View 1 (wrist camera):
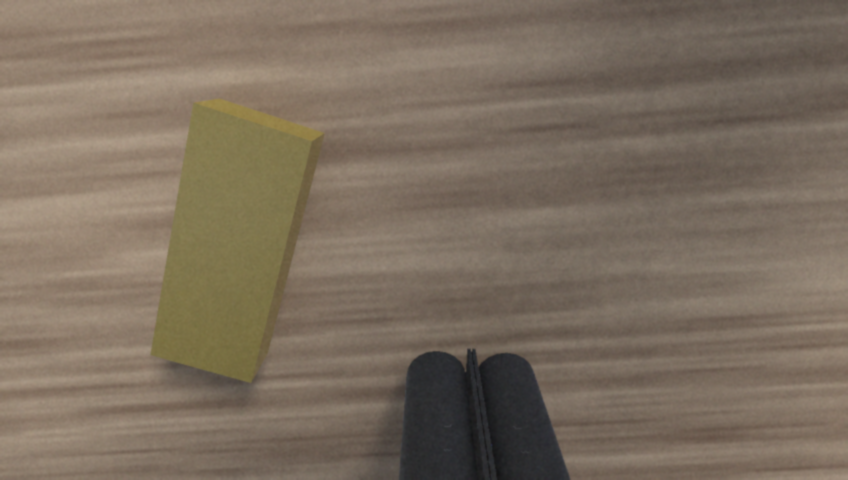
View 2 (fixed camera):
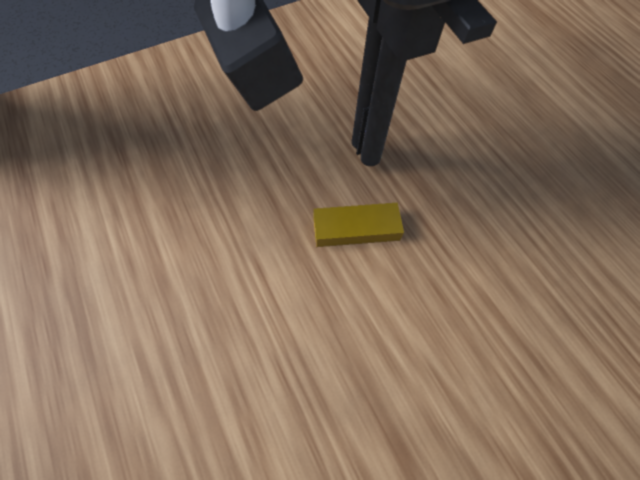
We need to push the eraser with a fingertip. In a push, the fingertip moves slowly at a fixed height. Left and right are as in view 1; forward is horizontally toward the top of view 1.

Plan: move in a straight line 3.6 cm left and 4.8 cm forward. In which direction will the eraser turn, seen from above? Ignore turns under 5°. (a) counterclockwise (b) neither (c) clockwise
a
